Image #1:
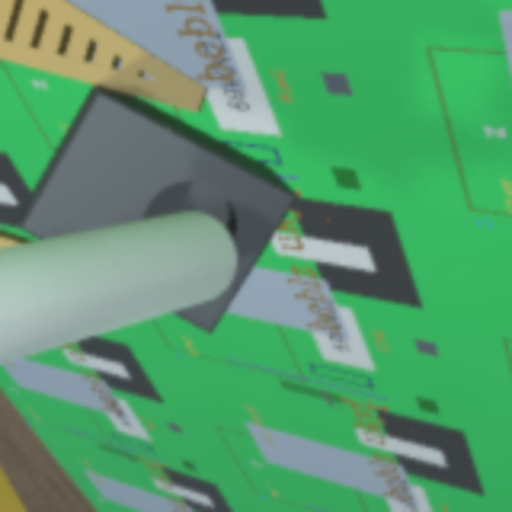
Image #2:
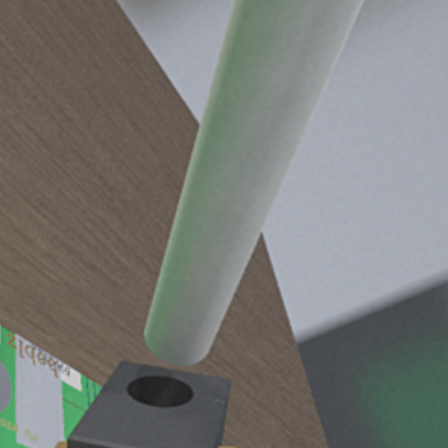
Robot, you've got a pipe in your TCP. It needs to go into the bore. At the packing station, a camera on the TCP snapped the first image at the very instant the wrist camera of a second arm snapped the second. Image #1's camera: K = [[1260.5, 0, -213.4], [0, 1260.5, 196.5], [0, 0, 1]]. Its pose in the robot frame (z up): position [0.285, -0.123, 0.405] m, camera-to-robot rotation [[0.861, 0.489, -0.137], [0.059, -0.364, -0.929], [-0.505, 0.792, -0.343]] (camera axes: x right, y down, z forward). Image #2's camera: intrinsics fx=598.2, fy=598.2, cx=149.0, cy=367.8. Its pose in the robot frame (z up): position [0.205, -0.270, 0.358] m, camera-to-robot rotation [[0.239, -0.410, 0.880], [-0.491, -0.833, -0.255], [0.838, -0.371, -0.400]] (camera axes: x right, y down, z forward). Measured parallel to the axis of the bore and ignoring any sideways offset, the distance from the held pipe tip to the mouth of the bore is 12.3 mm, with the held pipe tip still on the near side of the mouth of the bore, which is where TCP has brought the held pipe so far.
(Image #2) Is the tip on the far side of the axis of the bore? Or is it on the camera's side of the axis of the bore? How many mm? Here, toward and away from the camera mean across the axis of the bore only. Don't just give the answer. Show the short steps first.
Tip at (177, 337), bore at (160, 390)
Gap along the axis ≈ 12.3 mm
Pushed straight in, it lands at (172, 390)
Its miss has a component of 1.3 px away from the camera
Scale that way ≈ 2.21 px/mm
Offset = 1.3 / 2.21 = 0.6 mm
=> 0.6 mm to the far side
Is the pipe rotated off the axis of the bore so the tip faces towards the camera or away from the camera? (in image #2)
Away
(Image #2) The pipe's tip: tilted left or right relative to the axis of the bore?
Left
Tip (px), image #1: (192, 256)
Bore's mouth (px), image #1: (189, 225)
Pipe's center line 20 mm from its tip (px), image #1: (122, 274)
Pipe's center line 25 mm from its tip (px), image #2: (207, 252)
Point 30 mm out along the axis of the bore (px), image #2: (172, 251)
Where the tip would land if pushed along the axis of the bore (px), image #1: (187, 241)
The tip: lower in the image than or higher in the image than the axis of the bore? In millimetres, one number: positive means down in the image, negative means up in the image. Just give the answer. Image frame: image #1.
2.6
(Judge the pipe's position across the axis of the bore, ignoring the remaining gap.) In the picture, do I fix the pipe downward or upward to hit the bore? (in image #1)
Fix it upward in the picture.
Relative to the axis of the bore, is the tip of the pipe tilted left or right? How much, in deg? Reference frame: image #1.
31° right
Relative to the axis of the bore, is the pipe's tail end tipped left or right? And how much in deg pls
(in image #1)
31° left
